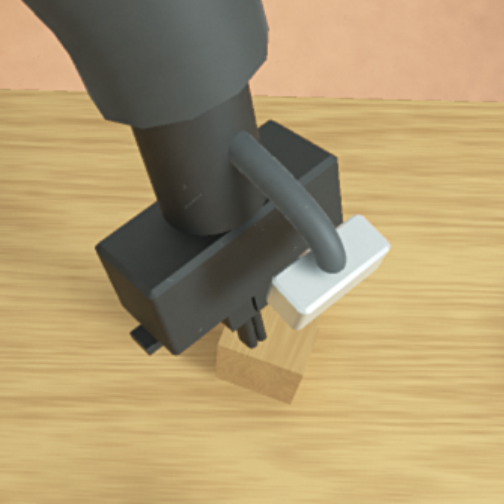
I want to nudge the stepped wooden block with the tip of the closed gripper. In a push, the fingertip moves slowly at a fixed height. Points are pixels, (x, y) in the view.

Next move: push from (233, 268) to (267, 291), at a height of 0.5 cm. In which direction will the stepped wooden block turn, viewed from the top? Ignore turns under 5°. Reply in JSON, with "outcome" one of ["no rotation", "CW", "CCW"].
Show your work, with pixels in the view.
In the view, it goes mostly right.
The center of mass is at (268, 344). Projected to the push's height, it's at (265, 355).
The push's line passes above the center of mass.
Pushing right, above the center of mass, turns it clockwise.
Answer: {"outcome": "CW"}
